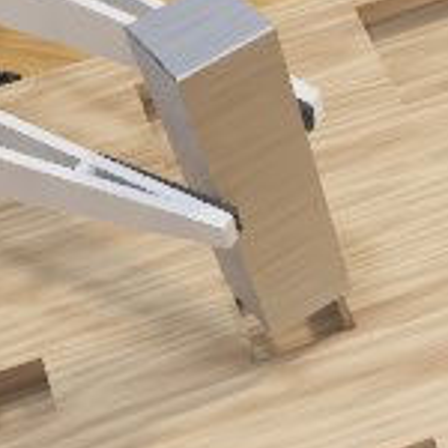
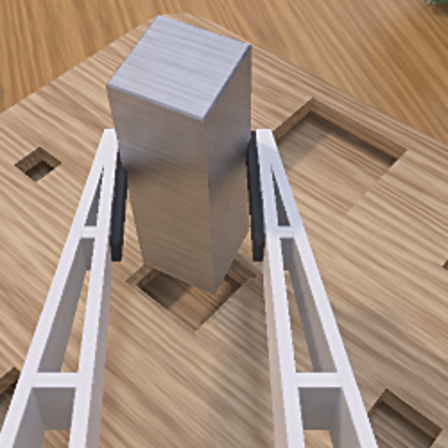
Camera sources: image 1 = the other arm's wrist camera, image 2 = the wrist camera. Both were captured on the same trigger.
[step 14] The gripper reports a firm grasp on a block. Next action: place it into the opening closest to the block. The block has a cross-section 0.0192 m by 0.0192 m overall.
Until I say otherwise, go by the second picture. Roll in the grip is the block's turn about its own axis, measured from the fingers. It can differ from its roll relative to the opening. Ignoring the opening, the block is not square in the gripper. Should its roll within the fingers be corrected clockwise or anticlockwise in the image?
Anticlockwise
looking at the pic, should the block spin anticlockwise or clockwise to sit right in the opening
clockwise
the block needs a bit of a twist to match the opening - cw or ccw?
cw
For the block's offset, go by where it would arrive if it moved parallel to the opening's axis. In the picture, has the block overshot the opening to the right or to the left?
It has overshot to the right.
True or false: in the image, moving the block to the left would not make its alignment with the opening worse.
True
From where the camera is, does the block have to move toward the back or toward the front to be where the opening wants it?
front
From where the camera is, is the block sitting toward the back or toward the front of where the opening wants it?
back
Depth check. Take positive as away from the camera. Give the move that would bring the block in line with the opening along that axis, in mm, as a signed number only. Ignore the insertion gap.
-2.6
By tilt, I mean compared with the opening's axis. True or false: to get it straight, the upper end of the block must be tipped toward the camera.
False
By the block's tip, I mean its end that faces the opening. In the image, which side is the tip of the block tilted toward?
Right
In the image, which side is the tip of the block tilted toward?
Right
